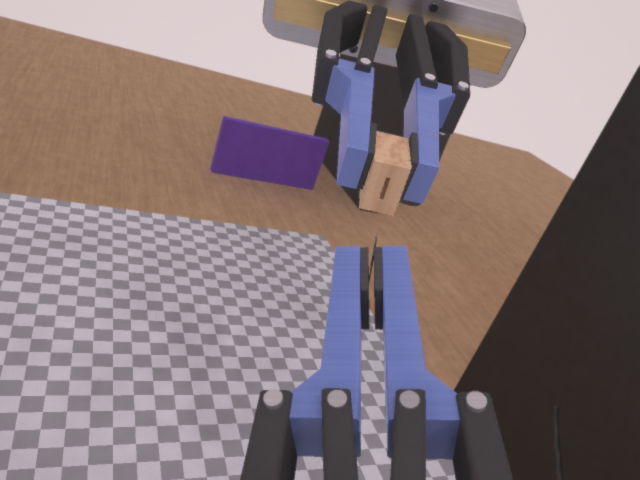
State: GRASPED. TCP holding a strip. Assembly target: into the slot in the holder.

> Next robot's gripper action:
Swing the strip's back end 3 degrees to the right and 18 degrees further from the camera, pivoting on its tip. Twist it 6 degrees clockwise, as seen from its back end. Shift the strip 4 mm to the right and 12 mm nearer to the camera. Then push it straight in.
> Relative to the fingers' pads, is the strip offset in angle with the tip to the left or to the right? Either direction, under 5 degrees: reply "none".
none
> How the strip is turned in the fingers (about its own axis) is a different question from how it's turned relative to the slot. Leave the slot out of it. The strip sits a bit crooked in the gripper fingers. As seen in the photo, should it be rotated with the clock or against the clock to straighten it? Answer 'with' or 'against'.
against
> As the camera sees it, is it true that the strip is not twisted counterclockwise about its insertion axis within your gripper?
Yes
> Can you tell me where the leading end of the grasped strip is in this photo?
(374, 244)
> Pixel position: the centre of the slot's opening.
(384, 189)
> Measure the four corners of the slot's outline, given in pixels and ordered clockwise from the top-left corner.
(386, 177), (390, 178), (382, 200), (378, 199)
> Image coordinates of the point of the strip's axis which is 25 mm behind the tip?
(370, 272)
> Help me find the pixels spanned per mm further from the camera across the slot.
2.3
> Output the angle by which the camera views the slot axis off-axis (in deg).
32 degrees
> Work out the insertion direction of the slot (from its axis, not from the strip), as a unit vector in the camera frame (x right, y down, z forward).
[0.07, -0.61, 0.79]
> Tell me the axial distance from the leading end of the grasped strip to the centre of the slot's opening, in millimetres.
18 mm
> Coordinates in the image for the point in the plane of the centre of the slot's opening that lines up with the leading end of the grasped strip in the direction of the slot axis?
(374, 215)
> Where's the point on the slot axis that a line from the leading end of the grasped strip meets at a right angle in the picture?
(385, 217)
